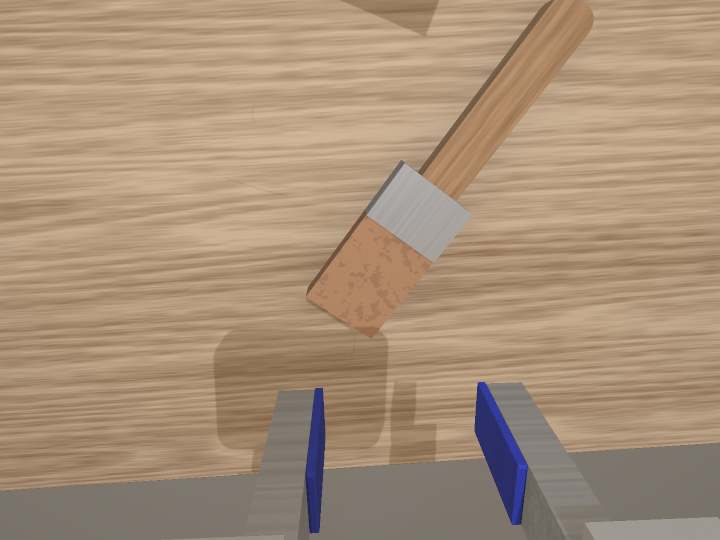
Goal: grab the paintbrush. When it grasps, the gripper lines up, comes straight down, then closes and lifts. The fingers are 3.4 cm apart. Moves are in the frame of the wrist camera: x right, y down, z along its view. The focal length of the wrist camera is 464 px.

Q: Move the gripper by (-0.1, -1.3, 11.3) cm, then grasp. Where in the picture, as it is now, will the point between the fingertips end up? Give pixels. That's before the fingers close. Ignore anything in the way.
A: (377, 308)

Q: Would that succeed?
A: No.
